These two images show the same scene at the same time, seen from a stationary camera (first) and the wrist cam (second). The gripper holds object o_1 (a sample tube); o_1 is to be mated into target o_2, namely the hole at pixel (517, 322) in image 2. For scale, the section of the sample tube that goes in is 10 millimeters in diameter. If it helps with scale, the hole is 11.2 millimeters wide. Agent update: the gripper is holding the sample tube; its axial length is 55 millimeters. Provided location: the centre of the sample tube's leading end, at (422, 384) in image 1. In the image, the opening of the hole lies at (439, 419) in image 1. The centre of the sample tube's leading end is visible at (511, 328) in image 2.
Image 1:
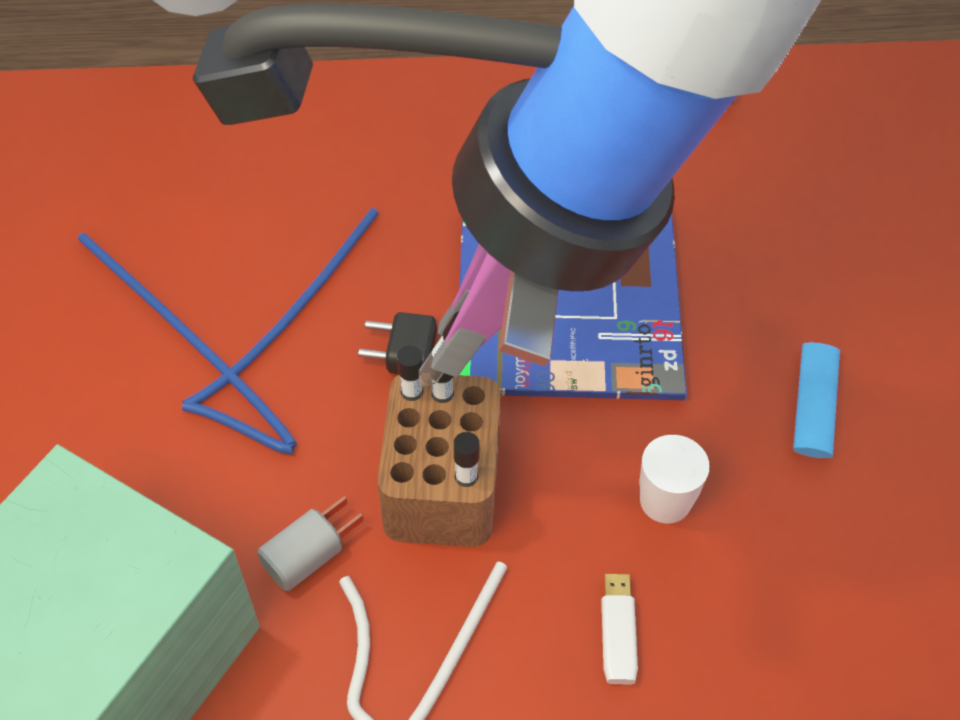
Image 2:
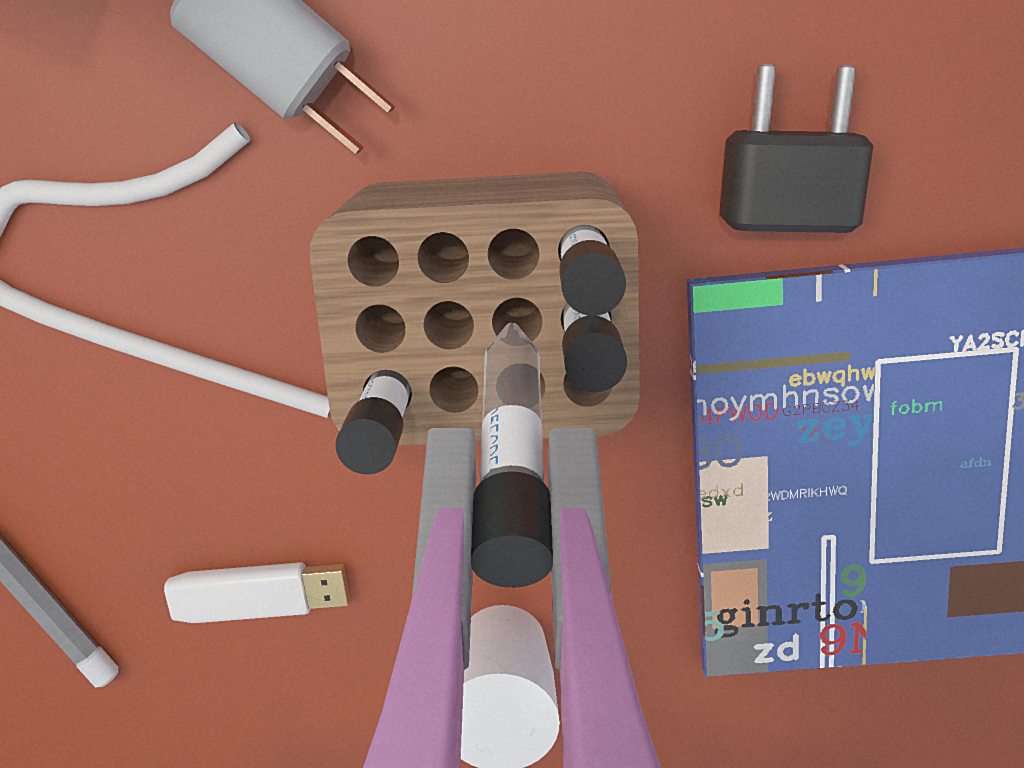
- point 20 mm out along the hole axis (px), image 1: (439, 397)
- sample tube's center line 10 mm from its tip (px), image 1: (429, 373)
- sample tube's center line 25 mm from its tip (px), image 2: (511, 418)
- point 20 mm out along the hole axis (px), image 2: (516, 349)
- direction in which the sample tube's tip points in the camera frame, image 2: [0.00, -0.66, 0.75]
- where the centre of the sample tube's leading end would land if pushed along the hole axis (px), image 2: (513, 288)
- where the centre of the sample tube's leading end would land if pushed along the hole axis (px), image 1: (424, 419)
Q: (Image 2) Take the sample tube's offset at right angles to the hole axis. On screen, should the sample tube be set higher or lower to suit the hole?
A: lower
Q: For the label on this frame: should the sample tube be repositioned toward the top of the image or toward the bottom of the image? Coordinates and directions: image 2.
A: Bottom
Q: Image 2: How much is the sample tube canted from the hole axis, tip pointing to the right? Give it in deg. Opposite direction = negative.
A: -1
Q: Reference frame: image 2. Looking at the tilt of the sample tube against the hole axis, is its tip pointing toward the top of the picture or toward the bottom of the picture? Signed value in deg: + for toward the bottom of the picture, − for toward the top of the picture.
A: -21
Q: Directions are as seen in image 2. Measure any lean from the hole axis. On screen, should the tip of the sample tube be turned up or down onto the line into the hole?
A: down
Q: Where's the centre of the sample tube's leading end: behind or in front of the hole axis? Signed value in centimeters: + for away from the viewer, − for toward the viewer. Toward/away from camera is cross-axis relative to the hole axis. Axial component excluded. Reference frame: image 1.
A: 0.07
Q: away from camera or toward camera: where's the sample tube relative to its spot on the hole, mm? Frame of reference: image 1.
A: away from camera, 0.7 mm
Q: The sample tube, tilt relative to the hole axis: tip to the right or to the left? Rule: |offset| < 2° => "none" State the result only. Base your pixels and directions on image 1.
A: left
